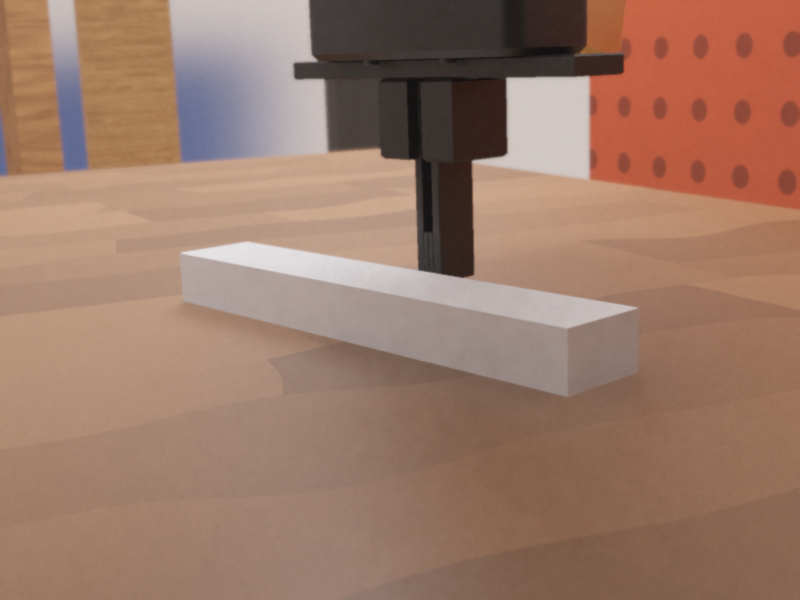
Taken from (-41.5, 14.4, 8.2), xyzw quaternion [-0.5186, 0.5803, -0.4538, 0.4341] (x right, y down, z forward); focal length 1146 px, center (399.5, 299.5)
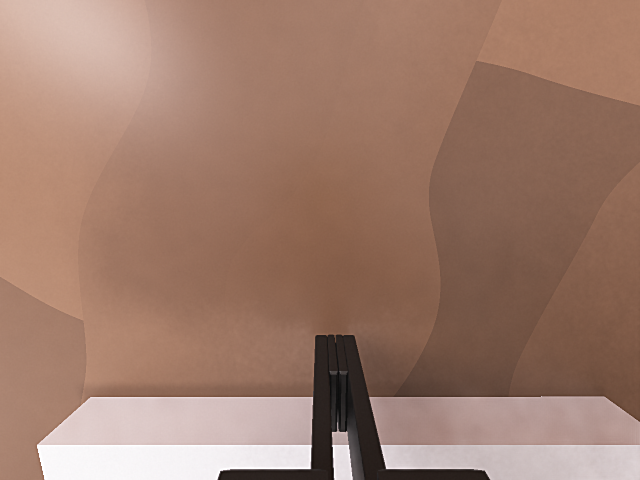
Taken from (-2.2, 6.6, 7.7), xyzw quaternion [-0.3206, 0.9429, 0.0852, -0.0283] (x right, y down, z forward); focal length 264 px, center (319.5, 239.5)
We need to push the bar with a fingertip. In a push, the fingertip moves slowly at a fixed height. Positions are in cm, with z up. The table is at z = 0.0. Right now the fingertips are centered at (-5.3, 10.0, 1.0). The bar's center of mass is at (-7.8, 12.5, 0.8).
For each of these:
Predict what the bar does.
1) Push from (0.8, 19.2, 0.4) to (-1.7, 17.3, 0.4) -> It slides along with almost no turn.
